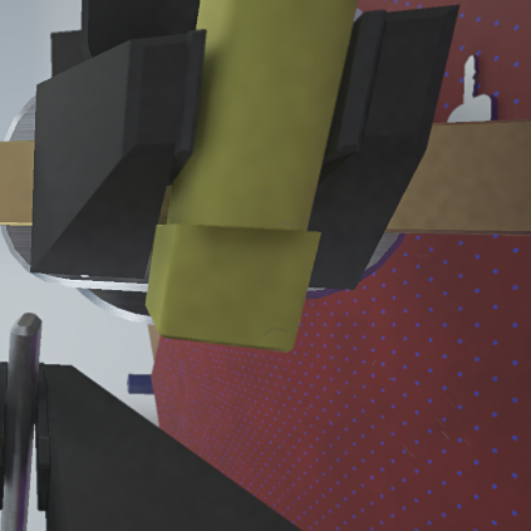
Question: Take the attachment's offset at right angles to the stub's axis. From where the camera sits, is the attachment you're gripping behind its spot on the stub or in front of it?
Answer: In front

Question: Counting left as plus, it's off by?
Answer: -18.2 mm

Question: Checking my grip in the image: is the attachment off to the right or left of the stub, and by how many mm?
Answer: Right, 18.2 mm

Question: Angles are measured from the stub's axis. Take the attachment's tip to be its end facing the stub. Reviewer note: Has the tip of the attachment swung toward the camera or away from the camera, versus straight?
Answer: The tip has swung 4° toward the camera.

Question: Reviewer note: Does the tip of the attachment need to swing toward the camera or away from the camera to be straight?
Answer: The tip needs to swing 4° away from the camera.

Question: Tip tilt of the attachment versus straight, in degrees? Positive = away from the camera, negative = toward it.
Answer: -4°
